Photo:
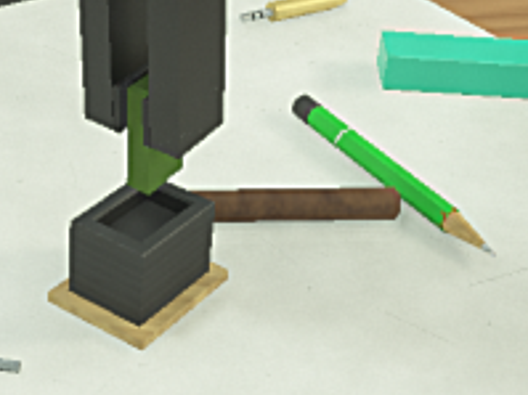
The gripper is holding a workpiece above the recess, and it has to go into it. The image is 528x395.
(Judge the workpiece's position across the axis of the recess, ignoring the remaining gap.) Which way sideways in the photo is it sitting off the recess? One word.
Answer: right
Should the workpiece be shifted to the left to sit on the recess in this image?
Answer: Yes
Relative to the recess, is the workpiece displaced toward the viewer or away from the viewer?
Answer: Away from the viewer
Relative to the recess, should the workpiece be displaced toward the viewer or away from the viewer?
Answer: Toward the viewer
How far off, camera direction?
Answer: 3.9 mm too far from the camera.
